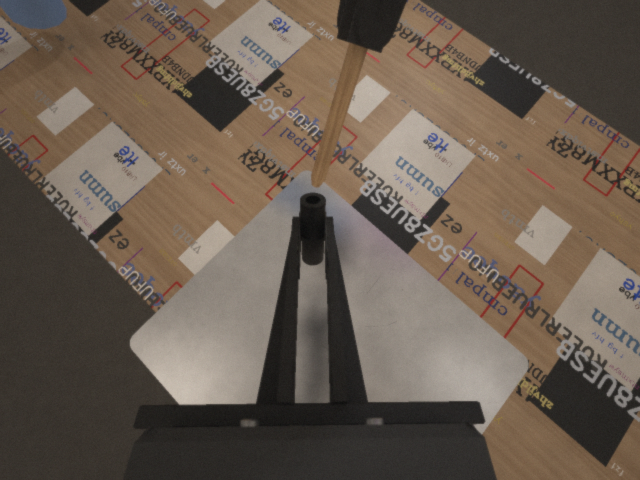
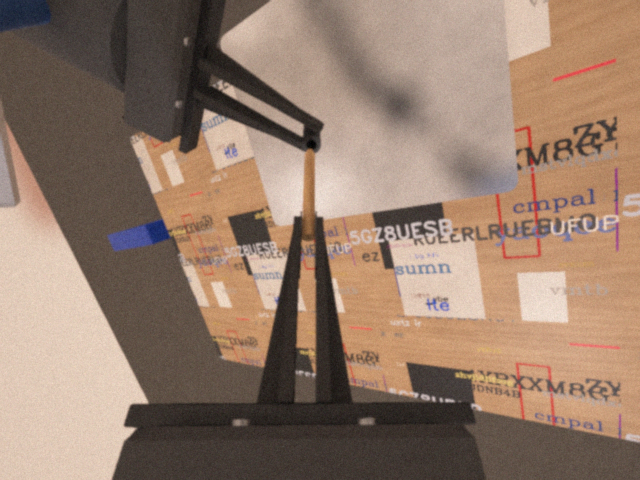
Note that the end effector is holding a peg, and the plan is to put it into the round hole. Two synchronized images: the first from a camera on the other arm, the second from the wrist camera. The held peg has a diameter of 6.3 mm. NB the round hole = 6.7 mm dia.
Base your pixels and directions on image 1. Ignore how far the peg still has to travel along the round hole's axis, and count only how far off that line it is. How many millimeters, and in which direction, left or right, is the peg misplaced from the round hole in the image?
1 mm, right
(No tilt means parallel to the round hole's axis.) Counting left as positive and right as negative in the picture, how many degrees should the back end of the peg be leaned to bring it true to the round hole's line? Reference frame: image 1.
15°
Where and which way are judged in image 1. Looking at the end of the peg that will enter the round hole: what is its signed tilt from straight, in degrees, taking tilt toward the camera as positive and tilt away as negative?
7°
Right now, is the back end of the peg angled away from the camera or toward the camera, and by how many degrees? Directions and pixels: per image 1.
Away from the camera, 7 degrees
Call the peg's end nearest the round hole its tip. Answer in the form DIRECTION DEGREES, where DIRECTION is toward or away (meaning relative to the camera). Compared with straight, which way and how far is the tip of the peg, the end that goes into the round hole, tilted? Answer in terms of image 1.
toward 7
